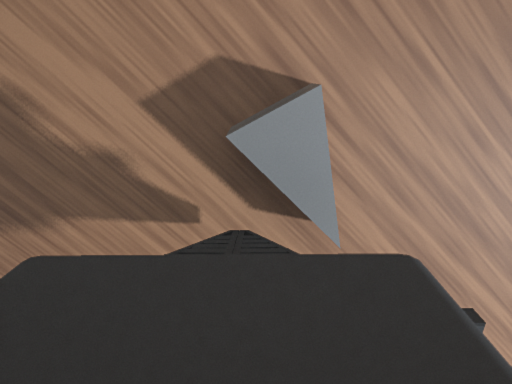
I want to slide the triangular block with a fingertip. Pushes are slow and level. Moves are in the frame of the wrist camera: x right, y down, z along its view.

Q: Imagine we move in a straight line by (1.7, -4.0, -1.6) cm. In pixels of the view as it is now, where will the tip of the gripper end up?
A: (284, 135)

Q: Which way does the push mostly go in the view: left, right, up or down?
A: up

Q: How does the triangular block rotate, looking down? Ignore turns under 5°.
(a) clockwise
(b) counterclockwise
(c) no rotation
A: a
